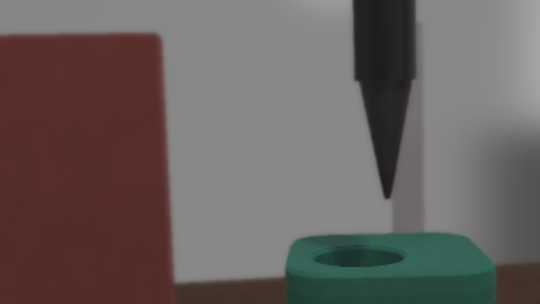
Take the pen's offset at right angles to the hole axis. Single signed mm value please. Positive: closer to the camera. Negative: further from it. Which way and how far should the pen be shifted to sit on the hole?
-5.0
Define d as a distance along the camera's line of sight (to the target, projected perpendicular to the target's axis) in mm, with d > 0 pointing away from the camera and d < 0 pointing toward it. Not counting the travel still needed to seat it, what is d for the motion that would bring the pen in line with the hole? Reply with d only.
5.0
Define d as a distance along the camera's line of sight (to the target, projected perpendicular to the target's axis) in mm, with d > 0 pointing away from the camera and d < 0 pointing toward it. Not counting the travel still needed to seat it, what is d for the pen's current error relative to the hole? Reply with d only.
-5.0
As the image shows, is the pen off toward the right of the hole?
Yes
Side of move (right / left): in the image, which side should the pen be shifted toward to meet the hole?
Left
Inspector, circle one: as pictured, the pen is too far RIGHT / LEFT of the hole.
Right
